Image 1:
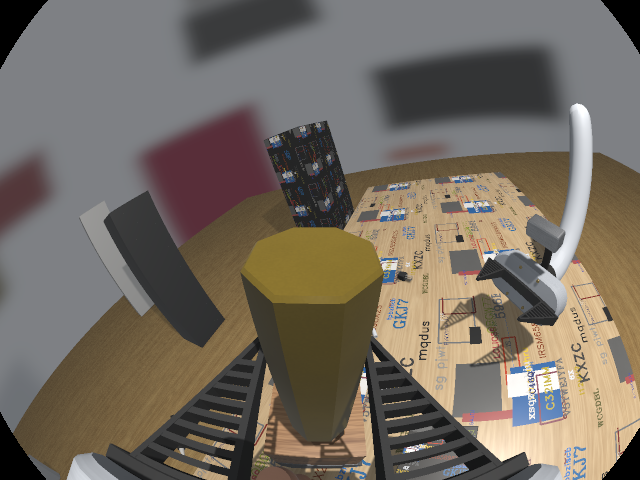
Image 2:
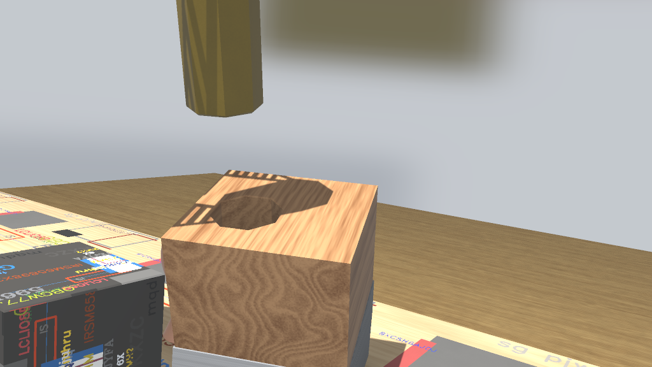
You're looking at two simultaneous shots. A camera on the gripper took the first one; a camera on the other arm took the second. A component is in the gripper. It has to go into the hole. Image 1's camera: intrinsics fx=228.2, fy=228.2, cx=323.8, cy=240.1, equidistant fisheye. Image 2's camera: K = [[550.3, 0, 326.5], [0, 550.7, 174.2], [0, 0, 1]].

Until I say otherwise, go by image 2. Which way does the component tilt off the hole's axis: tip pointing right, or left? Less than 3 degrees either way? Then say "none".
none
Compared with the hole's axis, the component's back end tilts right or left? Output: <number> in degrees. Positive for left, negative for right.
0
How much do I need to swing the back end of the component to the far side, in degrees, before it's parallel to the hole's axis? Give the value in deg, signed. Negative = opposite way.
0
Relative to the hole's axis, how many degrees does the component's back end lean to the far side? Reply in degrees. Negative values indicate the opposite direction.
0
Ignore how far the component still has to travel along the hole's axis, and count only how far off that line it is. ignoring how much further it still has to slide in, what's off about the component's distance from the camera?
it's too far
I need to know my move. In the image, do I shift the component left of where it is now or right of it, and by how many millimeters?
Right of it, 8.4 mm
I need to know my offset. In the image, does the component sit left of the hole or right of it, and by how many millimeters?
Left of it, 8.4 mm
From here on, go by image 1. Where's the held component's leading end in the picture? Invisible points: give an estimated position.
(319, 418)
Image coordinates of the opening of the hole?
(323, 426)
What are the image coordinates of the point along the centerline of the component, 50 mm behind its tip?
(318, 392)
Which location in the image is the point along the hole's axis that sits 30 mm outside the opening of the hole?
(323, 418)
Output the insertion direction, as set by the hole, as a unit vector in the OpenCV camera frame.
[0.00, 0.88, 0.47]
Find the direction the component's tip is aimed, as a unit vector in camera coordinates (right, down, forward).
[0.00, 0.88, 0.47]
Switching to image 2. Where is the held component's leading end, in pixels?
(225, 106)
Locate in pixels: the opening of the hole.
(246, 211)
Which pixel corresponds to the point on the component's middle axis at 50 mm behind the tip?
(218, 9)
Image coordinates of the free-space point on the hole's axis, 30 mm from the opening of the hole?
(244, 162)
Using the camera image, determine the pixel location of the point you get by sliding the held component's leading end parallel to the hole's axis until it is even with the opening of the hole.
(231, 207)
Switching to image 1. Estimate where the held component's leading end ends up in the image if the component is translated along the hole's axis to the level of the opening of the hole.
(320, 436)
